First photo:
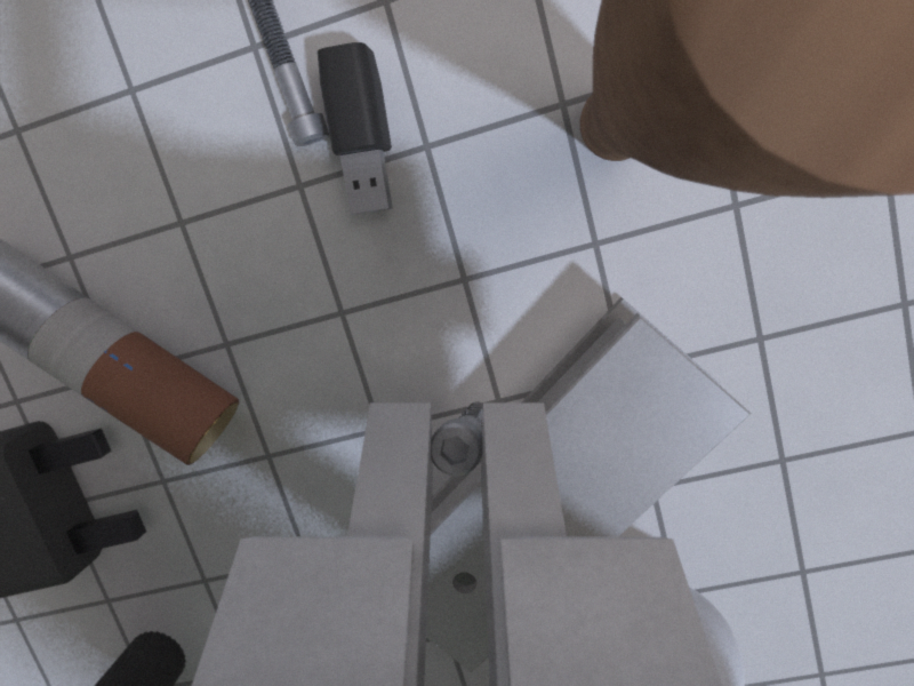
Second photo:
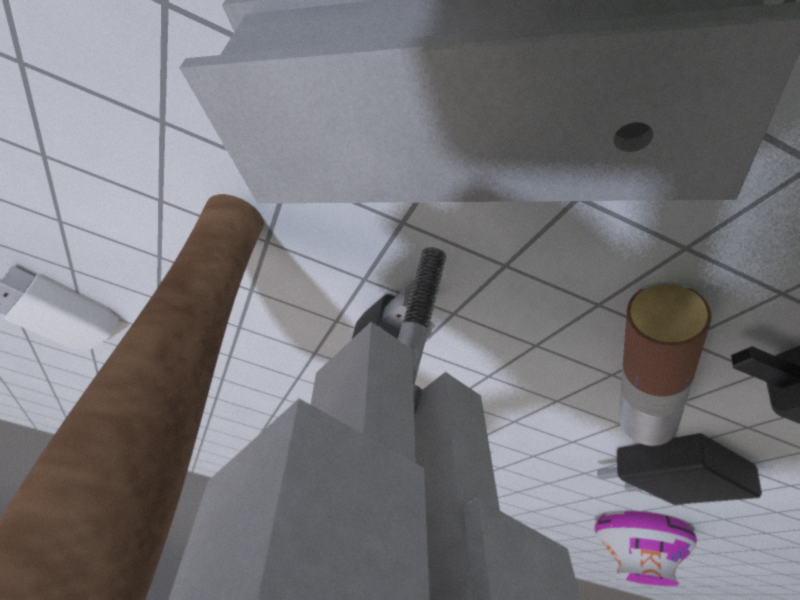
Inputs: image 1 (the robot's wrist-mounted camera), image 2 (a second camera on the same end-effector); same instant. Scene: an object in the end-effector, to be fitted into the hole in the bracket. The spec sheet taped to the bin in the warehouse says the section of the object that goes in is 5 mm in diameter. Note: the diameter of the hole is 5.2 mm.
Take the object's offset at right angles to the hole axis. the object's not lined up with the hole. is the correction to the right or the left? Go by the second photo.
to the right
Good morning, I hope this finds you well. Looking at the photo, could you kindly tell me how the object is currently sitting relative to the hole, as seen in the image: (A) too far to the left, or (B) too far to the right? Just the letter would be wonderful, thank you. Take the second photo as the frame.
A
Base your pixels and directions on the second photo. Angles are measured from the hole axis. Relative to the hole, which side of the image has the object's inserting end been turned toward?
Right
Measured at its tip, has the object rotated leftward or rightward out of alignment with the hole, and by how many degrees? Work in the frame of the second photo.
Rightward, 5°
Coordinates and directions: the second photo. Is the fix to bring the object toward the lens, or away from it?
Toward the lens, 25.6 mm.
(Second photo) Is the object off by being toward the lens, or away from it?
Away from the lens, 25.6 mm.
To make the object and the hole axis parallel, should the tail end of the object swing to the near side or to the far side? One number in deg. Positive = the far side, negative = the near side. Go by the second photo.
-9
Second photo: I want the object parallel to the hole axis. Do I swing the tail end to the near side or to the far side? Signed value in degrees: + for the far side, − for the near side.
-9
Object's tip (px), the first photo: (477, 414)
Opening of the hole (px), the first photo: (464, 583)
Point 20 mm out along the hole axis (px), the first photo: (455, 651)
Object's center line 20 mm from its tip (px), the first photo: (464, 435)
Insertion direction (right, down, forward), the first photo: [0.09, -0.24, 0.97]
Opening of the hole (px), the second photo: (633, 137)
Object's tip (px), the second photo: (434, 253)
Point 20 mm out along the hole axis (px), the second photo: (641, 246)
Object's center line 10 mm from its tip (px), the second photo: (422, 300)
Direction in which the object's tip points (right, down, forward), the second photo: [0.25, -0.89, 0.37]
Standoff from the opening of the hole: 2.8 mm
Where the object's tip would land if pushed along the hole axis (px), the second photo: (436, 241)
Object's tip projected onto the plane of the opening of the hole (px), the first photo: (478, 409)
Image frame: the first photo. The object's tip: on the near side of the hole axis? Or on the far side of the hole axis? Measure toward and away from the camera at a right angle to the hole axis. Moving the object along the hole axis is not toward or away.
Near side
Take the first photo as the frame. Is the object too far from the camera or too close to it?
Too close to the camera, by 39.3 mm.
